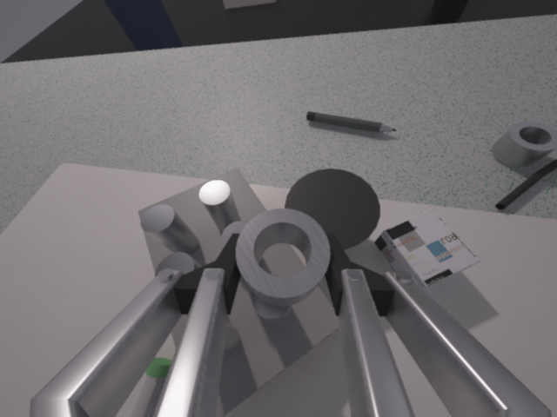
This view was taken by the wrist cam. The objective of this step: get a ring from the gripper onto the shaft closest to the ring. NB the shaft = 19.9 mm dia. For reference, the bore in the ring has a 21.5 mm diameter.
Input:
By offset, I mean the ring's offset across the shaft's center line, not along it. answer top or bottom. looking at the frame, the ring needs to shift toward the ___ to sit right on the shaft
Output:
bottom
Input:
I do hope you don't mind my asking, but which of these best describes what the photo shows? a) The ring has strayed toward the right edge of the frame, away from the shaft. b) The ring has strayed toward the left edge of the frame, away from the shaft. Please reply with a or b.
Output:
a
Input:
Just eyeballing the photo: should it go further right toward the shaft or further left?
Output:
It should go further left.
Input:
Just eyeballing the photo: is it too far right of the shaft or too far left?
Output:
It's too far right.
